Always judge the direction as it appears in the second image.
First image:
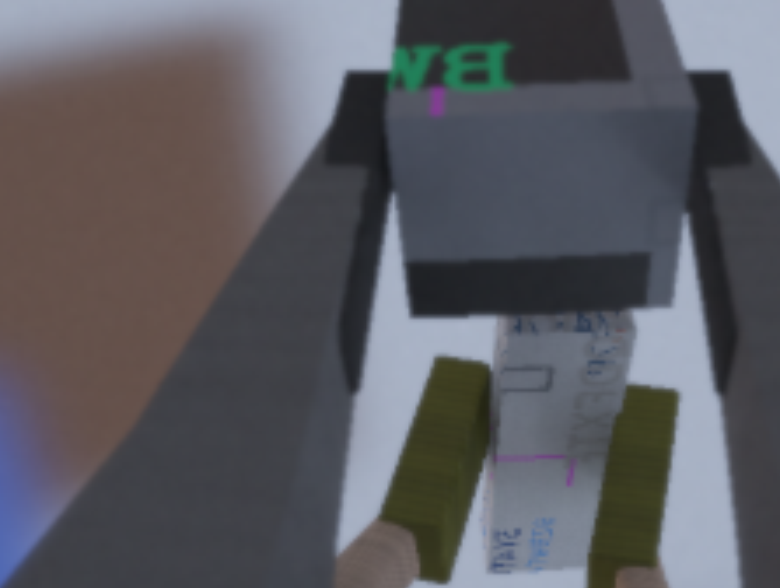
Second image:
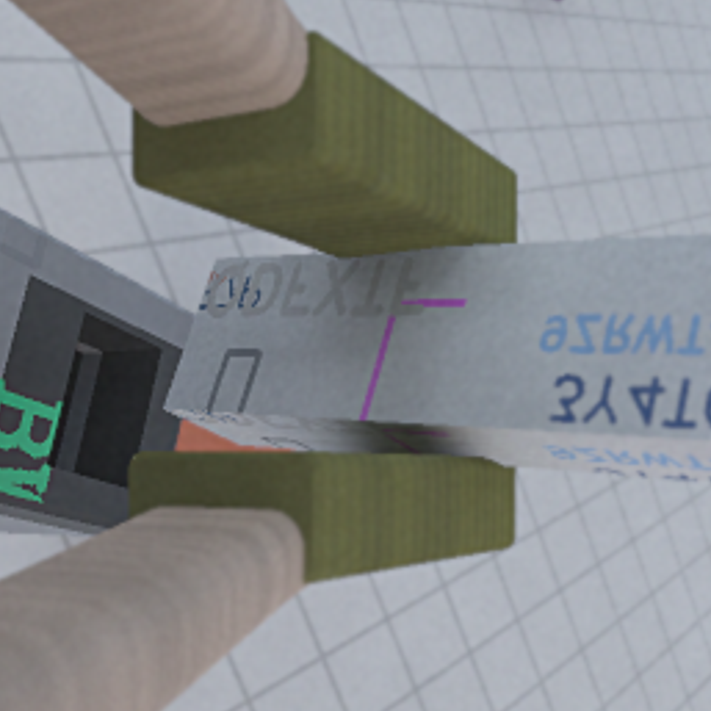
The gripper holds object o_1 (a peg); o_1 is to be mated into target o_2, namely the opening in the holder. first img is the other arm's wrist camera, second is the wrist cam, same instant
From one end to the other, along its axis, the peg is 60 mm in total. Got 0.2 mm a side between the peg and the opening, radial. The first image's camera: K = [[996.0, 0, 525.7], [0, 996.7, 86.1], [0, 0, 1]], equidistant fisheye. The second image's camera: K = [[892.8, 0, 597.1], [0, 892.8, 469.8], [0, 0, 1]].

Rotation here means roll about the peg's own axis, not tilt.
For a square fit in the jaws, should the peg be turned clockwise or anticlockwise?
Anticlockwise
